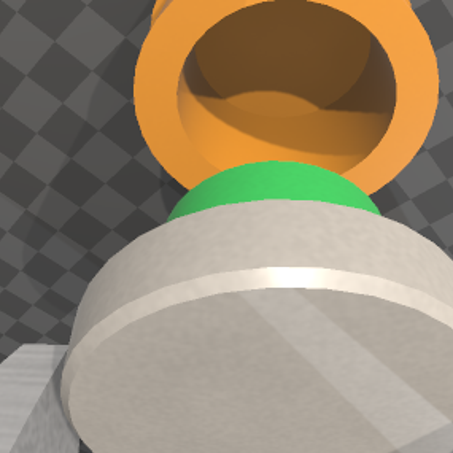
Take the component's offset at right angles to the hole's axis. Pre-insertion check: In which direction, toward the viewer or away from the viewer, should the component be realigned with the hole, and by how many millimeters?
Toward the viewer, 10.9 mm
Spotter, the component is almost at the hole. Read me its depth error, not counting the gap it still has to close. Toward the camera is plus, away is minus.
-10.9 mm
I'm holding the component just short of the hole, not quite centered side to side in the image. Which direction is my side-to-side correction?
Rightward.
